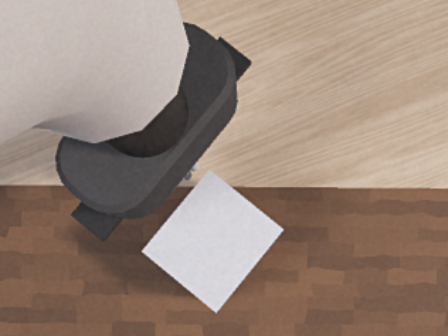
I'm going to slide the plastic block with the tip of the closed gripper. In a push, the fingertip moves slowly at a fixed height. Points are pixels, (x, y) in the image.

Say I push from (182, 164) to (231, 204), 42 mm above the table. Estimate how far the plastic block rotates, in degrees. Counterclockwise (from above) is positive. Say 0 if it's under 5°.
-25
